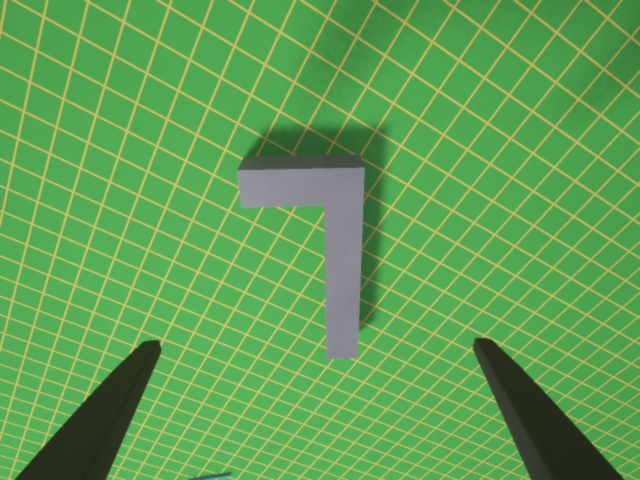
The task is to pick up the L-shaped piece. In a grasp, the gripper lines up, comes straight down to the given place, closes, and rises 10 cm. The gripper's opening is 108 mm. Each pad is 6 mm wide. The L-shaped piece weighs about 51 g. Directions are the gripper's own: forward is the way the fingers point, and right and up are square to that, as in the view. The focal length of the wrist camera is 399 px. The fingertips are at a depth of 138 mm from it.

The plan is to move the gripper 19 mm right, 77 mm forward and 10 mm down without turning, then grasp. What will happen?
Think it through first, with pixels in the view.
Open fingertips: (250, 253) and (454, 252)
Their height above the table: 11 mm
Way in: clear.
The fingers overlap it by 9 mm from their tips.
Width at the pads: 18 mm
Once gripped, the pads press on it head-on.
Weight: about 51 g
Center of mass: (328, 246), 7 mm horizontally from the middle of where it's gripped
The pads can hold that.
Answer: It's held firmly, and lifts cleanly.
